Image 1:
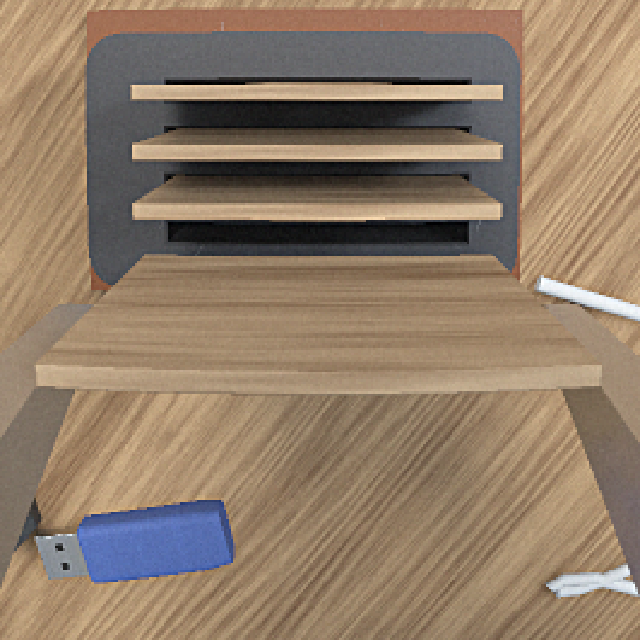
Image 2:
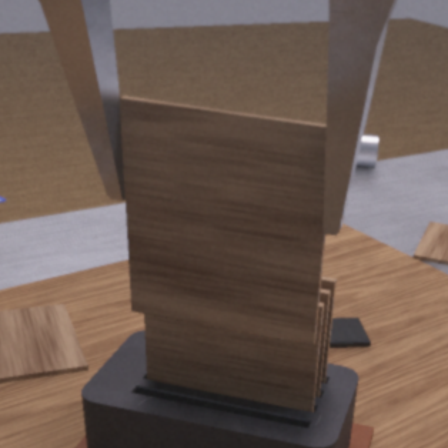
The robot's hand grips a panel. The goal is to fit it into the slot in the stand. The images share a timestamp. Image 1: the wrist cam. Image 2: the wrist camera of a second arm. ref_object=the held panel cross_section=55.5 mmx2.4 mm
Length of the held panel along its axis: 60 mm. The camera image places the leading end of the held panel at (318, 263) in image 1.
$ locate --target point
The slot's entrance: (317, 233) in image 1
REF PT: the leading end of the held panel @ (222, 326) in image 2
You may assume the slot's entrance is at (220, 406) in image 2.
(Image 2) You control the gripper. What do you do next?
It's lined up and straight, so slide it straight in.
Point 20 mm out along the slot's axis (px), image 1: (317, 252)
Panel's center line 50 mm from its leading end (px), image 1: (318, 353)
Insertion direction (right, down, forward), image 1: [0.00, -0.06, 1.00]
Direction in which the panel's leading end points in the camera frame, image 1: [0.00, -0.06, 1.00]
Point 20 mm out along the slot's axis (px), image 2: (221, 350)
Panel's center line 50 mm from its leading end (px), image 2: (225, 153)
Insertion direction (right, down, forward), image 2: [-0.07, 0.82, 0.56]
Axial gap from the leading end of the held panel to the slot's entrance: 28 mm
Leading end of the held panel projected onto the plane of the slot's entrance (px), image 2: (220, 406)
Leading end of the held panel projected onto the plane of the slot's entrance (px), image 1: (318, 234)
